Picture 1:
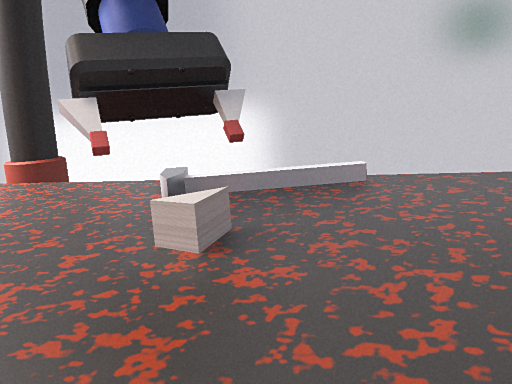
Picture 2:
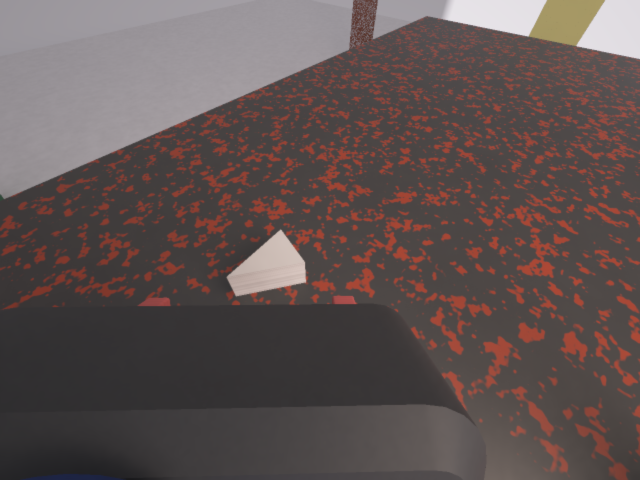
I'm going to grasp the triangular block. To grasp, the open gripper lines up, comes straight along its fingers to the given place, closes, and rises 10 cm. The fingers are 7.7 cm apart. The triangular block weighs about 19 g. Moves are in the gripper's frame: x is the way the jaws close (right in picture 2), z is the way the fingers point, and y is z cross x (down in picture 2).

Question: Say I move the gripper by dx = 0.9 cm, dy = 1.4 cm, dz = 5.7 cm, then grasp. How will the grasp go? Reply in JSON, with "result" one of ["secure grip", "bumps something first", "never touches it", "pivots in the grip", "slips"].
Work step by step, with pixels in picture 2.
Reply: Open fingertips: [228, 288] and [339, 287]
Their height above the table: 0.6 cm
Way in: clear.
The fingers overlap it by 0.6 cm from their tips.
Width at the pads: 1.3 cm
Once gripped, the pads press on it about 20° from head-on.
Weight: about 19 g
Center of mass: [274, 265]
The pads can hold that.
Answer: {"result": "secure grip"}

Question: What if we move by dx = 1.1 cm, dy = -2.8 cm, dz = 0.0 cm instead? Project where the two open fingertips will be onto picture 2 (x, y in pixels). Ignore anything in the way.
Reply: [187, 247] and [355, 246]

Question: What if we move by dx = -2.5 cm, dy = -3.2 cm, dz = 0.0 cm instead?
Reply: [106, 239] and [277, 238]

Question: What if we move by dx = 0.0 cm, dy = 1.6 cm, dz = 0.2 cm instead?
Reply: [175, 333] and [331, 331]

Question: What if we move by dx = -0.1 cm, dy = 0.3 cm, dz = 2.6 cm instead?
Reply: [193, 290] and [327, 288]

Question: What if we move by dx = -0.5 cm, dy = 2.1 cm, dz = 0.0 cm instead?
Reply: [164, 344] and [320, 342]

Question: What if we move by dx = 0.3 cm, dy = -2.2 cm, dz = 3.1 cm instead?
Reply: [200, 246] and [334, 245]

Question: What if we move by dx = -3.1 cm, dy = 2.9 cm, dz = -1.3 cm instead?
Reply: [92, 378] and [264, 375]
